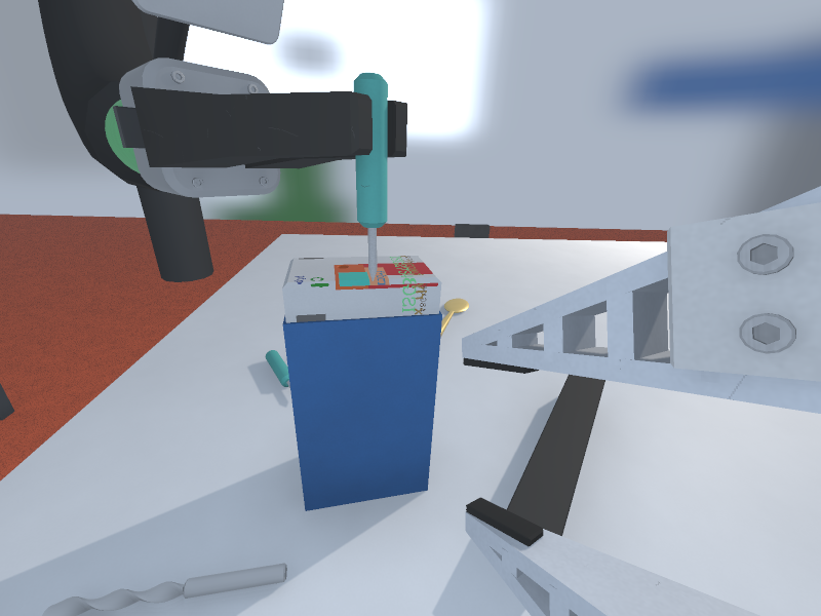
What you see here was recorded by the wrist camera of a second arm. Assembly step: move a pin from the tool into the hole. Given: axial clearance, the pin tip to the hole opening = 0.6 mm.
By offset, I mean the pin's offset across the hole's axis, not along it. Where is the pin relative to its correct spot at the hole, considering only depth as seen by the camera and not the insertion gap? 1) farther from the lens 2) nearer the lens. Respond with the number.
2
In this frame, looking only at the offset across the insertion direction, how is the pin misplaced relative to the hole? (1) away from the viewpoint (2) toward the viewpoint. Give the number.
2
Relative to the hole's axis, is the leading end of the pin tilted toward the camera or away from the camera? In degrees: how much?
Toward, 2°
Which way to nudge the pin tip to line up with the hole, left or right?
Left
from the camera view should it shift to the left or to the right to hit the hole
to the left
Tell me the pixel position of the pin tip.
(372, 281)
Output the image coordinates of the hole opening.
(343, 266)
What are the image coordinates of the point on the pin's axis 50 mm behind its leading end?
(371, 132)
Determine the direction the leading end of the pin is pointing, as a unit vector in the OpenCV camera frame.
[-0.03, 0.92, 0.38]
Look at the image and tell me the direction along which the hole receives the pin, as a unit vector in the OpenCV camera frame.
[-0.04, 0.91, 0.41]
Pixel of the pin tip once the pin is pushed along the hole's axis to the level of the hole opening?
(372, 282)
